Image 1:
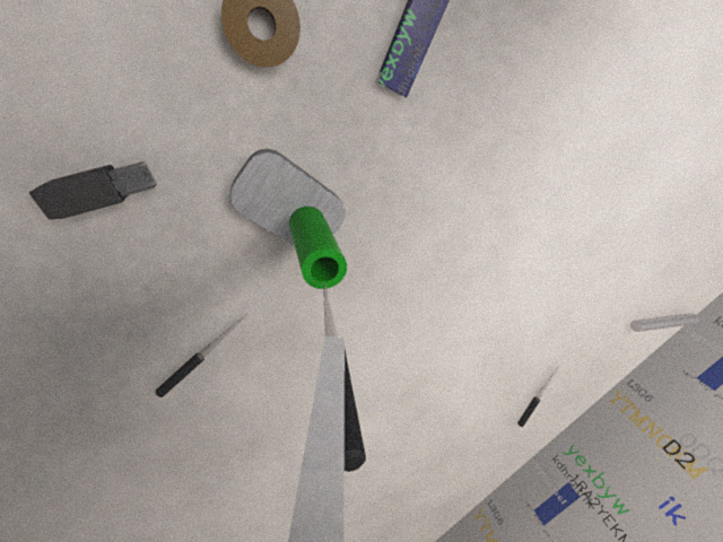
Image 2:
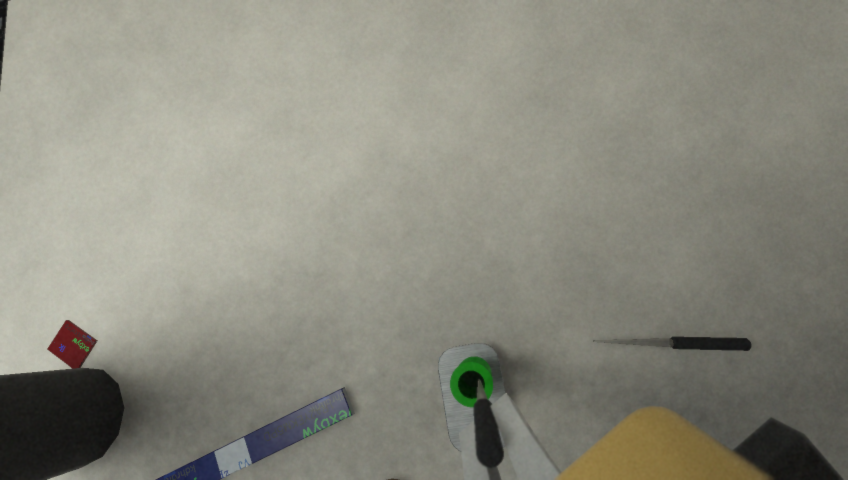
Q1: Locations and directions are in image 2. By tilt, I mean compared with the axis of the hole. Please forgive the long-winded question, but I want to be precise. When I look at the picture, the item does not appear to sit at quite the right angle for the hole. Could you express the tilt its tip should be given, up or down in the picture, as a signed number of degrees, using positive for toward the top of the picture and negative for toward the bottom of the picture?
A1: -6.3°
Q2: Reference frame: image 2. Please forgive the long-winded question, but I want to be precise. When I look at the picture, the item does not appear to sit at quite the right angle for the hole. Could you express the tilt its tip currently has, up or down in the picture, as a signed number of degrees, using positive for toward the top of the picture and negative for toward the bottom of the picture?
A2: +6.3°
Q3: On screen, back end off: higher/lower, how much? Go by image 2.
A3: Lower, 6.3°
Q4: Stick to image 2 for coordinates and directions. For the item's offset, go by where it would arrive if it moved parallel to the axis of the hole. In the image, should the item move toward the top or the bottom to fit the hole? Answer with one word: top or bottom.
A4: bottom
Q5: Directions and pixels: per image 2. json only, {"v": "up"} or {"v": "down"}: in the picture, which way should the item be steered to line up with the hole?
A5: {"v": "down"}
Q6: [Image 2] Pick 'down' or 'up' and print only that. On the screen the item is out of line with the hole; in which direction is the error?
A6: up
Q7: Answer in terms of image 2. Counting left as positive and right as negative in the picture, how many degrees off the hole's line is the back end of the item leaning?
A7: -2.6°
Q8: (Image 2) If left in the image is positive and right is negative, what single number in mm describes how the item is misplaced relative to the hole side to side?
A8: -4 mm
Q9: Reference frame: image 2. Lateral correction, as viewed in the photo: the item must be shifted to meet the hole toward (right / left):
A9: Left
